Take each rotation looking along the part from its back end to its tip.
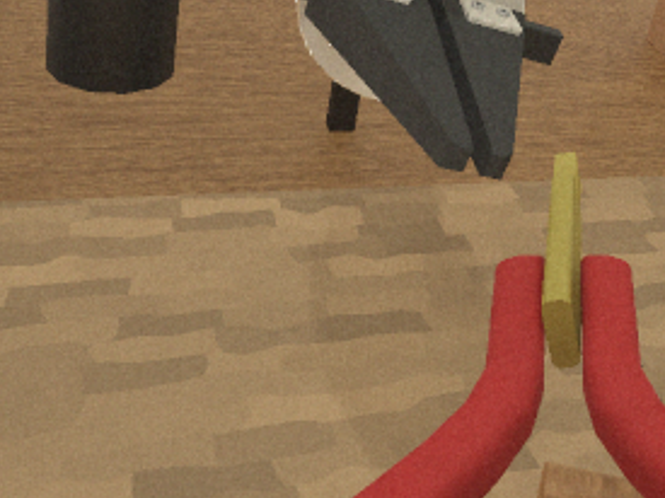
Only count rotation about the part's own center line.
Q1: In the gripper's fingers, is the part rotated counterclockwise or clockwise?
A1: counterclockwise
